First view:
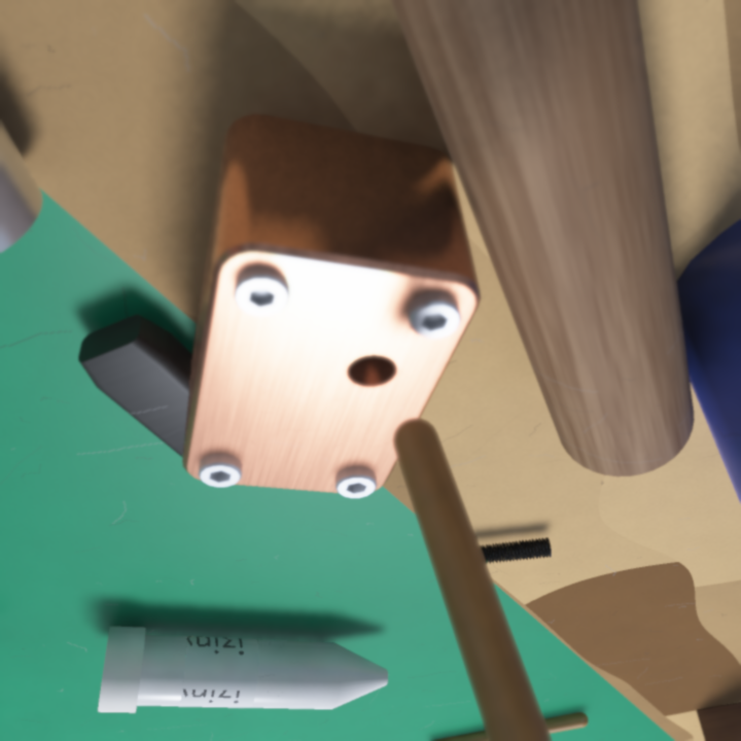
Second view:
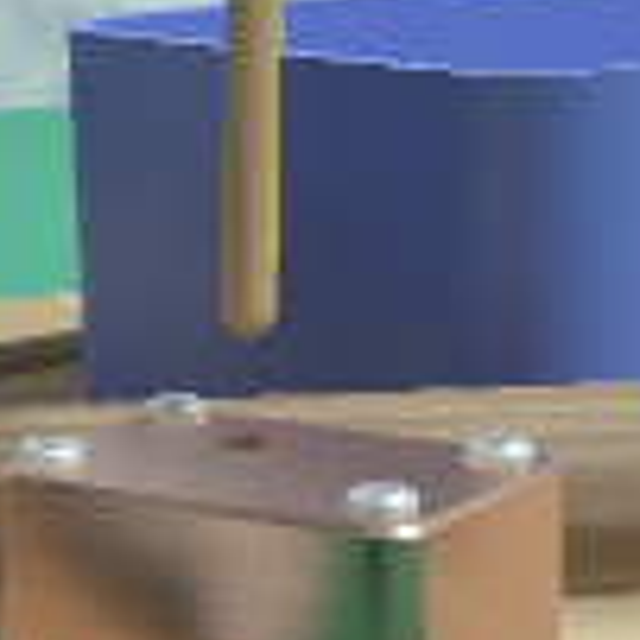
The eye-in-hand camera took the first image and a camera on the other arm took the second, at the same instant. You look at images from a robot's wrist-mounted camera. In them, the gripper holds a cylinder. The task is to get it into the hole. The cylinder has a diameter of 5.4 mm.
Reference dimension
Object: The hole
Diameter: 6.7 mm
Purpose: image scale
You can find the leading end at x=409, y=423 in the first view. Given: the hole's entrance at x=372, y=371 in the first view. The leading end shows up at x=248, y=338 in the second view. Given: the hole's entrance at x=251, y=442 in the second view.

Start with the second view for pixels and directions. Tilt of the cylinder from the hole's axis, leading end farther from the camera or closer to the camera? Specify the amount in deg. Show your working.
If it were straight, the cylinder would be seen about 79° from end-on
It's seen about 88° from end-on
Its rear end leans 88 - 79 = 9° farther from the camera, so its leading end points closer to the camera
Final answer: Closer, 9°

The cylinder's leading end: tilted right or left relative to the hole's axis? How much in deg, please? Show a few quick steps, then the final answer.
Leading end at x=248, y=338
30 mm back along its center line: x=252, y=27
If it were straight, that would be at x=239, y=28
The difference has a component of 13.7 px right
At about 10.44 px/mm, that's 13.7 / 10.44 = 1.3 mm
Its rear end leans asin(1.3 / 30) = 2° that way, so its leading end points left
Final answer: Left, 2°

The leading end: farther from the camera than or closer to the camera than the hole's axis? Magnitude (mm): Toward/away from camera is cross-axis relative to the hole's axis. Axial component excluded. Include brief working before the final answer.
The second view: leading end at x=248, y=338, hole at x=251, y=442
The first view: leading end at x=409, y=423, hole at x=372, y=371
Let g be the gap along the axis, d the offset away from the second view's camera, and s the offset to the right in the second view
s ≈ 0.0 mm
In the second view it looks 10.2 mm out along the axis: 0.97 g + 0.24 d = 10.2
In the first view it looks 3.9 mm across the axis (right is positive): 0.96 d + 0.28 s = 3.9
Solving: g = 9.5 mm, d = 4.1 mm
Final answer: Farther, 4.1 mm
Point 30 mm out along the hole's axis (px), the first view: x=391, y=591
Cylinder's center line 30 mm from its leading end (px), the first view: x=494, y=666
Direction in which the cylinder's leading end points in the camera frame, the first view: [-0.24, -0.74, 0.63]
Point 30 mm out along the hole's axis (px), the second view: x=242, y=133
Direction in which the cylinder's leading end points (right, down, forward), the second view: [-0.01, 1.00, 0.10]
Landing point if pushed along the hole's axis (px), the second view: x=251, y=432
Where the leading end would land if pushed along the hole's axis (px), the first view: x=402, y=362
